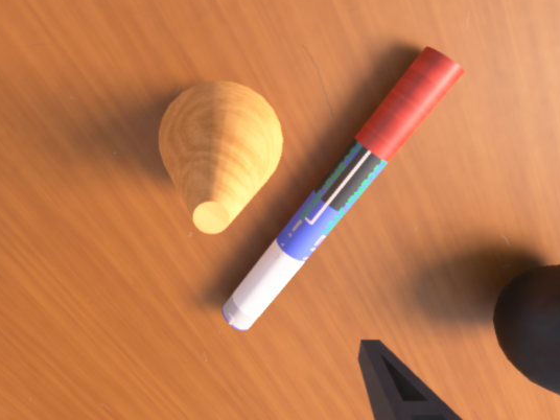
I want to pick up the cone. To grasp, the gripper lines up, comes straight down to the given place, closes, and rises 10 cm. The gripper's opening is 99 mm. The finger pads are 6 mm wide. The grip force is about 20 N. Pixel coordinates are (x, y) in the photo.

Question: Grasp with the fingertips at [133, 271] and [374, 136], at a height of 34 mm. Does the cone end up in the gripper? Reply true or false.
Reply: false
